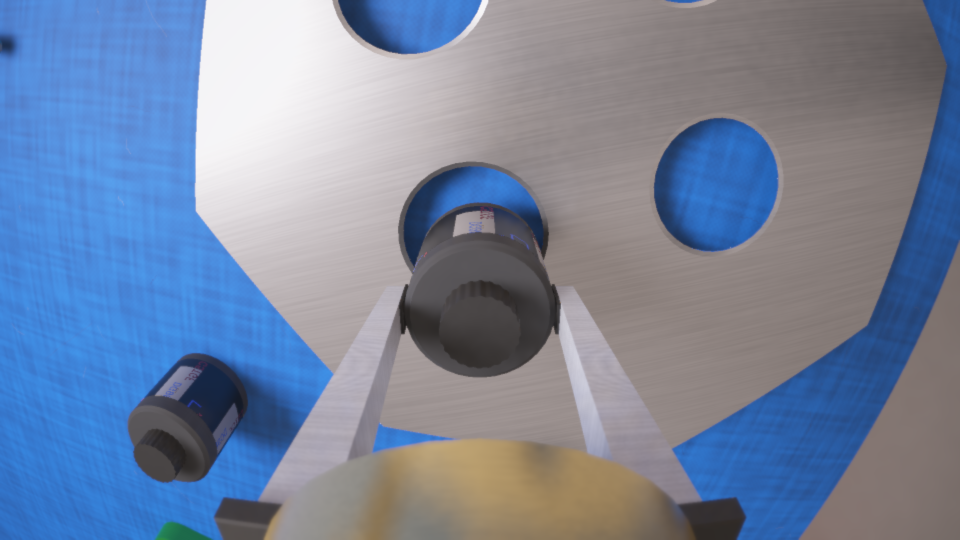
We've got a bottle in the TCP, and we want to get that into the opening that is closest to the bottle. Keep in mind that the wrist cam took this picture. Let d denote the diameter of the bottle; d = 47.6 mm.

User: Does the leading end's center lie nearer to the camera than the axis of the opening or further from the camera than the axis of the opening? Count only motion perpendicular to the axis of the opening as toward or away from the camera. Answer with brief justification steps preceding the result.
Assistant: Leading end at [480, 259], opening at [472, 236]
Gap along the axis ≈ 1.2 mm
Pushed straight in, it lands at [480, 257]
Its miss has a component of 20.6 px further from the camera
Scale that way ≈ 2.35 px/mm
Offset = 20.6 / 2.35 = 8.8 mm
Answer: Further
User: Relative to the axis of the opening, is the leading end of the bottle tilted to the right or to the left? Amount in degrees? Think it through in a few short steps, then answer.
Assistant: Leading end at [480, 259]
50 mm back along its center line: [479, 311]
If it were straight, that would be at [473, 315]
The difference has a component of 5.3 px to the right
At about 3.17 px/mm, that's 5.3 / 3.17 = 1.7 mm
Its rear end leans asin(1.7 / 50) = 2° that way, so its leading end points to the left
Answer: Left, 2°
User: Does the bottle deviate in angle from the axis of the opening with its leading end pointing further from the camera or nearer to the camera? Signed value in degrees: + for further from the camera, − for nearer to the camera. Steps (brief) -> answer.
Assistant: If it were straight, the bottle would be seen about 21° from end-on
It's seen about 19° from end-on
Its rear end leans 21 - 19 = 2° nearer to the camera, so its leading end points further from the camera
Answer: 2
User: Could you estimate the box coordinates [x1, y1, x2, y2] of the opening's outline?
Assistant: [403, 166, 543, 300]
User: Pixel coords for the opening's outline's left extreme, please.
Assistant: [403, 226]
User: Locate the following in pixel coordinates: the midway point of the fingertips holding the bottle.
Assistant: [479, 298]
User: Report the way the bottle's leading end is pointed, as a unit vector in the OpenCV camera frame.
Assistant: [0.00, -0.35, 0.94]
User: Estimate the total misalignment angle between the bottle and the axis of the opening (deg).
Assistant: 3°
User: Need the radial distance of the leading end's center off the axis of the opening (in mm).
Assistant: 9.7 mm
